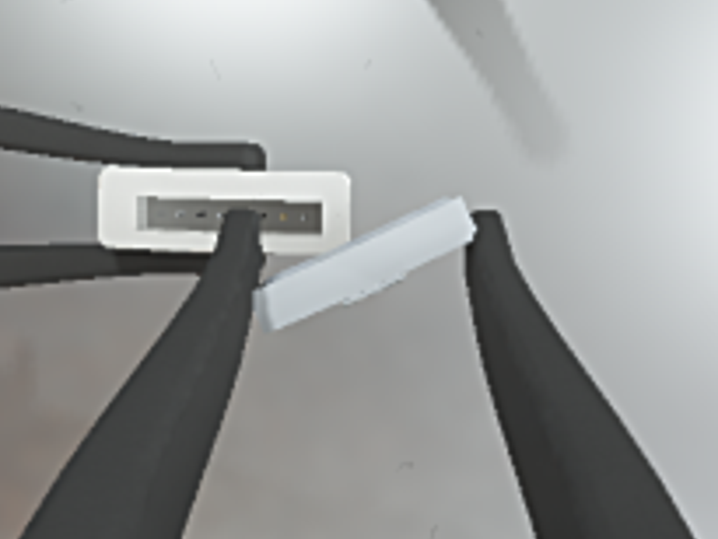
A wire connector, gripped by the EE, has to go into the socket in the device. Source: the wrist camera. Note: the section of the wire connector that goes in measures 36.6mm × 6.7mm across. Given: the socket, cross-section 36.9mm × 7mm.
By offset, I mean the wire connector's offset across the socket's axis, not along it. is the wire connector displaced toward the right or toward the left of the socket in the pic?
toward the right

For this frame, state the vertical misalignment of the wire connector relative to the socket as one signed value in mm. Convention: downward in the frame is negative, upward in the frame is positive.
-7 mm

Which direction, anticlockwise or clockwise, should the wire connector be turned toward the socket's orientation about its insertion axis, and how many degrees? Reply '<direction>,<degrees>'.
clockwise,25

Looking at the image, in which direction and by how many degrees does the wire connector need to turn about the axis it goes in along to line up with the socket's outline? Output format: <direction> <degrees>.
clockwise 25

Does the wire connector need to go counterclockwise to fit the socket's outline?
No

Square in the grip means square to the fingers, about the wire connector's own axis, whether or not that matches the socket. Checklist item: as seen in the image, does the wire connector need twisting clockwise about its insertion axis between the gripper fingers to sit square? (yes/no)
Yes

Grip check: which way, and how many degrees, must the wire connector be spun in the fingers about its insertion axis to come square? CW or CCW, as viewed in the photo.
CW 25°

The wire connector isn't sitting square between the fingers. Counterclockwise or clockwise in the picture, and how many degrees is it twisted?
Counterclockwise, 25°
